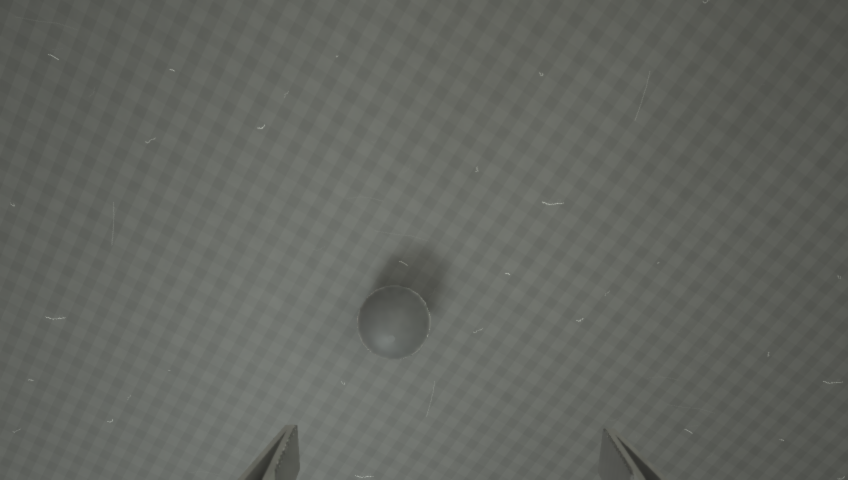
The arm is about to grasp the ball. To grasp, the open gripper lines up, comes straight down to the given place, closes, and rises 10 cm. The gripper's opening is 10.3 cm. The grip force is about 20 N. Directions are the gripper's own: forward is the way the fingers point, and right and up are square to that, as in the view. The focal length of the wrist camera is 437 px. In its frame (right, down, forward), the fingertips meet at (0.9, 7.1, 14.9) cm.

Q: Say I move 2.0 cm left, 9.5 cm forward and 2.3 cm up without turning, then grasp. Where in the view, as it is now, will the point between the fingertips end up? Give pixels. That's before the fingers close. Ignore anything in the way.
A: (404, 288)

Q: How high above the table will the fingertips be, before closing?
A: 2.3 cm

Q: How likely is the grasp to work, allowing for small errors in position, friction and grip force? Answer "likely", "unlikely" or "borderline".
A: borderline
